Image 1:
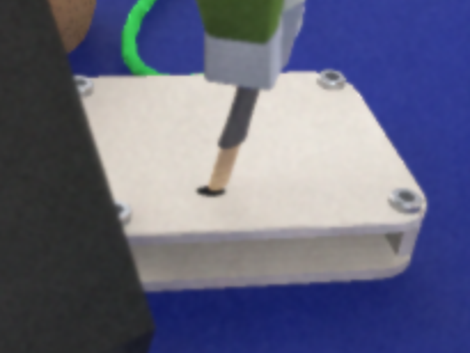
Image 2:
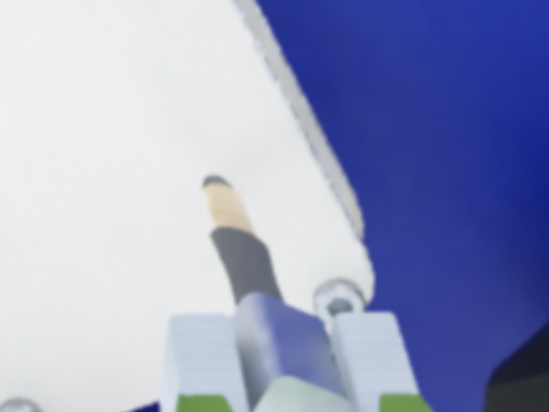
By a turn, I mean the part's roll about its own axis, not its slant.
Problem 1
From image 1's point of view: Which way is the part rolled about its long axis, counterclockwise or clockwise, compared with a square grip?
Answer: clockwise

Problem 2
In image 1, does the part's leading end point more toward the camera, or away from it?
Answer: away
